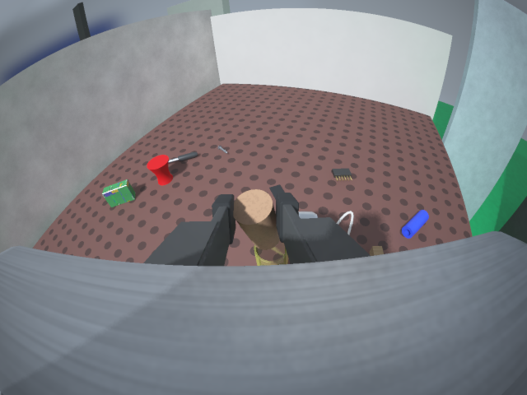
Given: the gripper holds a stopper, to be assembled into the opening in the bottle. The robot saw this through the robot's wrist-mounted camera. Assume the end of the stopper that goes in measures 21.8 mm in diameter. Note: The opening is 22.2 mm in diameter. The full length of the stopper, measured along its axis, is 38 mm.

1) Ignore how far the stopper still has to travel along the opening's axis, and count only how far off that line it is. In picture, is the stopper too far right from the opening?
No
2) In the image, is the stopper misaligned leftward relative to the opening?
Yes
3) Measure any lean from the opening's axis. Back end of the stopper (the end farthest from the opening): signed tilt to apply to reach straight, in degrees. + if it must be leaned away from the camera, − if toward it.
7°
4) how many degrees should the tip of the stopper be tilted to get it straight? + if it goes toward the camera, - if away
+7°
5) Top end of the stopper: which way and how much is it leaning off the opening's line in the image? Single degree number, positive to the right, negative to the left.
-9°
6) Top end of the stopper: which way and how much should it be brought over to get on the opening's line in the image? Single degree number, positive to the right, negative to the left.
9°
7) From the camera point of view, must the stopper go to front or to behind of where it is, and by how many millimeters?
To front, 2.8 mm
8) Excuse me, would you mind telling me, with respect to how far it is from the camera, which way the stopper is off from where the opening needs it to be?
Too far from the camera
